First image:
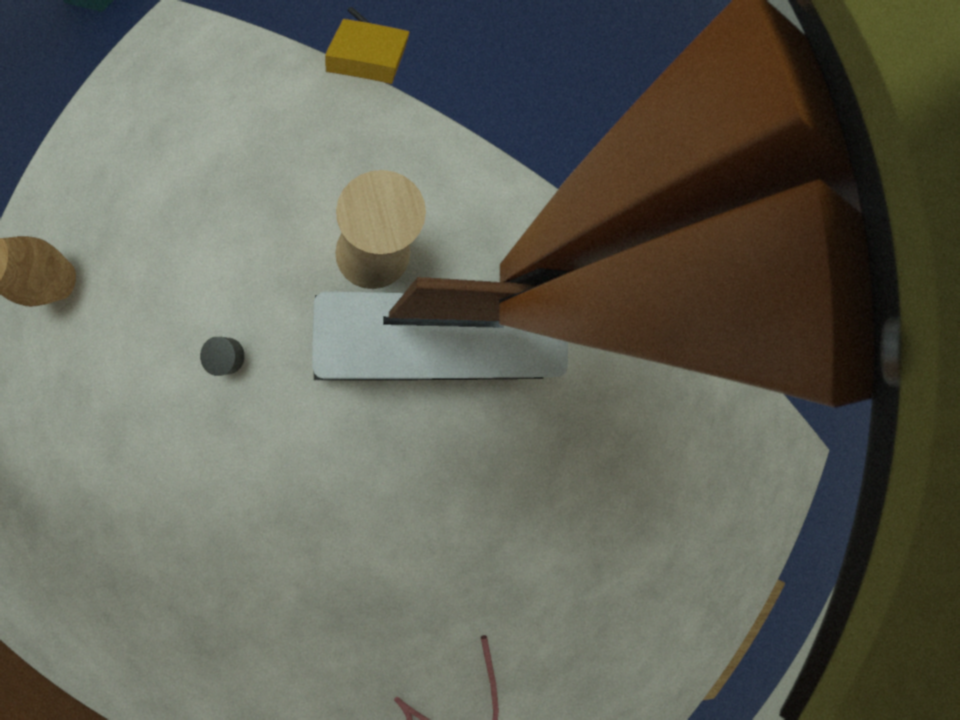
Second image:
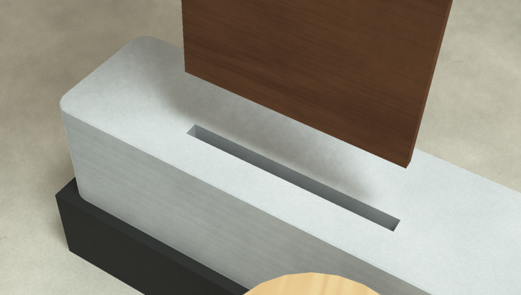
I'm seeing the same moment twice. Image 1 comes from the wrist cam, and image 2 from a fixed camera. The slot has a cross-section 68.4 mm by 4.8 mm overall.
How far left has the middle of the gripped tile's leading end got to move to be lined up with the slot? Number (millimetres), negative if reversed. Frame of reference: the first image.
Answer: 0.1
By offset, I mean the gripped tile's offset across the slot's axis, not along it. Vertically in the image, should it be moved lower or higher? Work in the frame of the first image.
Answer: Lower
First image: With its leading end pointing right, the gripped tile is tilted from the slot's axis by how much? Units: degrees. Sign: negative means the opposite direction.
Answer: 0
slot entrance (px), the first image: (445, 322)
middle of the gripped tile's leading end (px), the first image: (456, 316)
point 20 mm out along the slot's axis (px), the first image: (454, 319)
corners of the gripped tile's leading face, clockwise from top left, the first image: (388, 311), (519, 316), (519, 322), (388, 318)
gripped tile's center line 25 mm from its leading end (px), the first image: (470, 312)
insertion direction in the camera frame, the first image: [-0.30, -0.02, 0.95]
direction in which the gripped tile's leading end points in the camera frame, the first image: [-0.30, -0.02, 0.95]
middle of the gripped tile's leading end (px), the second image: (291, 114)
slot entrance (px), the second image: (287, 174)
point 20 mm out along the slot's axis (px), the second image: (292, 124)
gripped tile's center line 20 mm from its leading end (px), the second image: (296, 54)
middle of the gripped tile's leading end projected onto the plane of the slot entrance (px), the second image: (286, 176)
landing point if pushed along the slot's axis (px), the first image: (445, 320)
